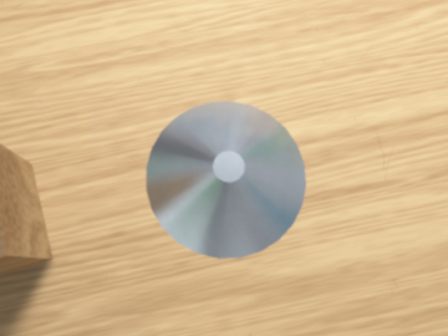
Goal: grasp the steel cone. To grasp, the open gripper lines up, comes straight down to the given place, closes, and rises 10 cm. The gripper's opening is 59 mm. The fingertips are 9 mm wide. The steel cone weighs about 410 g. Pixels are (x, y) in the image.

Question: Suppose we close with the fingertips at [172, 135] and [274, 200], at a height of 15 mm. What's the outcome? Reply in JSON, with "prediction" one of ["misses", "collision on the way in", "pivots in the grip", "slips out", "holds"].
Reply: {"prediction": "slips out"}
